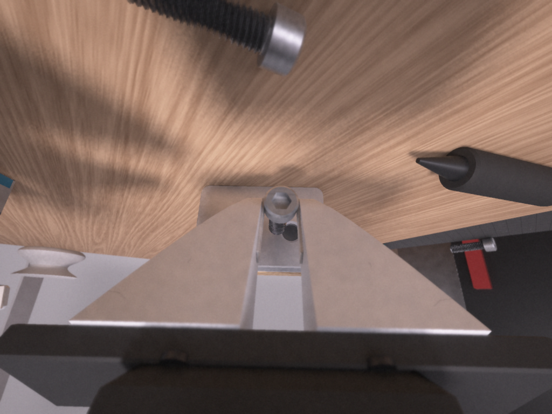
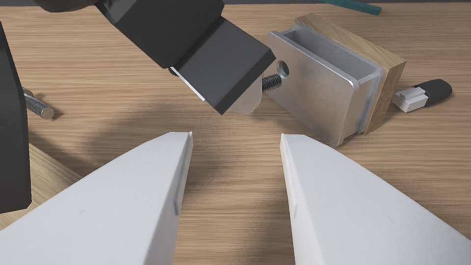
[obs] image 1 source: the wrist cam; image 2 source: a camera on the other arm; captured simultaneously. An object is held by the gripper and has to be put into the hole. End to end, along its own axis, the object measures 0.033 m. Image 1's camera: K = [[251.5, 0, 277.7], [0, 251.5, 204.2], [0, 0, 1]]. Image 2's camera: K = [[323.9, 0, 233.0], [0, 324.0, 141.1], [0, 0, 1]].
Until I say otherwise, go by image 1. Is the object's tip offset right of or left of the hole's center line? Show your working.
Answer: Leading end at (277, 227), hole at (291, 231)
Gap along the axis ≈ 9.2 mm
Pushed straight in, it lands at (277, 232)
Its miss has a component of 14.0 px left
Scale that way ≈ 1.98 px/mm
Offset = 14.0 / 1.98 = 7.1 mm
Final answer: left

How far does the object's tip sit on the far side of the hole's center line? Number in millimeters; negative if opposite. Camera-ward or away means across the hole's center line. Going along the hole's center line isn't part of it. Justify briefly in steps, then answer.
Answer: Image 1: leading end at (277, 227), hole at (291, 231)
Image 2: leading end at (278, 80), hole at (282, 69)
Let g be the gap along the axis, d the offset away from image 1's camera, and s the offset to the right in image 1
s ≈ -7.1 mm
In image 1 it looks 0.9 mm out along the axis: 0.27 g + 0.96 d + 0.1 s = 0.9
In image 2 it looks 4.2 mm out along the axis: 0.82 g + 0.4 d + 0.41 s = 4.2
Solving: g = 9.1 mm, d = -0.9 mm
Final answer: -0.9

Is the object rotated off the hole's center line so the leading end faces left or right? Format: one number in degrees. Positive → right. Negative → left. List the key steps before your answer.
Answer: Leading end at (277, 227)
30 mm back along its center line: (280, 204)
If it were straight, that would be at (276, 203)
The difference has a component of 4.5 px right
At about 2.77 px/mm, that's 4.5 / 2.77 = 1.6 mm
Its back end leans asin(1.6 / 30) = 3° that way, so its leading end points left
Final answer: -3
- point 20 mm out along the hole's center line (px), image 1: (293, 219)
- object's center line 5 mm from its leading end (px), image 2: (270, 82)
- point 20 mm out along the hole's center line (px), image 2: (254, 81)
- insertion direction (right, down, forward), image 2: [0.83, -0.40, 0.38]
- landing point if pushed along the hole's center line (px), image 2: (290, 74)
